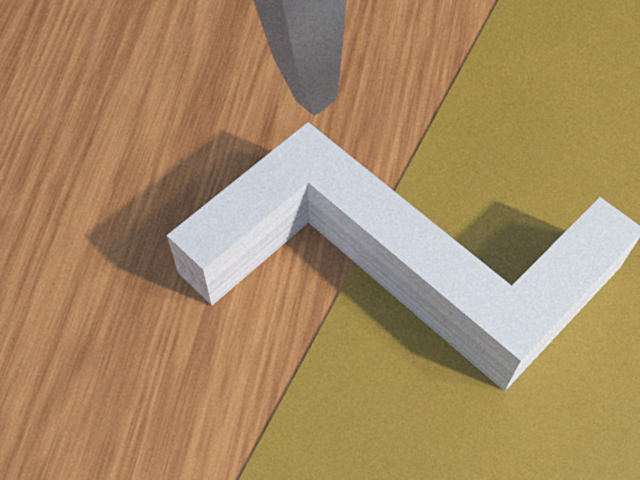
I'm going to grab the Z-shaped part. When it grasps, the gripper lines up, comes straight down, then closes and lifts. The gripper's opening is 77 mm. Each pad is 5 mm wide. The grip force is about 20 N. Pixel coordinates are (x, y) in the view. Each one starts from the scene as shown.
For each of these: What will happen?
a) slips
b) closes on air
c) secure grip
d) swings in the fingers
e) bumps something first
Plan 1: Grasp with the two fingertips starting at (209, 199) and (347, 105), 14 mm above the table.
b
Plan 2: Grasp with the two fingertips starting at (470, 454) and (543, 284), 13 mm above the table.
e
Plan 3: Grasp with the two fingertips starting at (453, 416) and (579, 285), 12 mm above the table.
e
